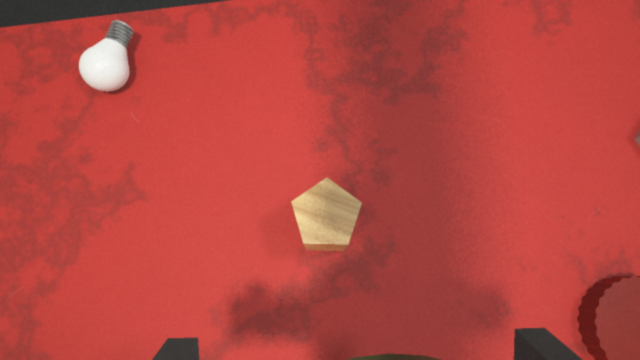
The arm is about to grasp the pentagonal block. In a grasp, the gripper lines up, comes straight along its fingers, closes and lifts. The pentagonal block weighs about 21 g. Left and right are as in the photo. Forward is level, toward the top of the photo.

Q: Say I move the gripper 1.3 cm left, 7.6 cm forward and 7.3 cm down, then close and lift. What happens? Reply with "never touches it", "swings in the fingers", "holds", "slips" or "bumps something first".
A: slips

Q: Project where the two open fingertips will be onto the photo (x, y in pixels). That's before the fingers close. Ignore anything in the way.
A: [227, 173] and [406, 168]

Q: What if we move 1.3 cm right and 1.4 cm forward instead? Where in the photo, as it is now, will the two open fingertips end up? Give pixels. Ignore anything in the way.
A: [246, 304] and [550, 295]

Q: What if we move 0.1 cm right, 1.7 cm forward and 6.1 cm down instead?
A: [244, 289] and [449, 284]

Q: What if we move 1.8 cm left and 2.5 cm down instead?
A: [170, 341] and [430, 334]

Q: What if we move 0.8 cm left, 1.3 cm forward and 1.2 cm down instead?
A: [188, 306] and [467, 298]

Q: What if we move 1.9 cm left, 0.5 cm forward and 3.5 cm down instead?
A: [177, 323] and [420, 316]
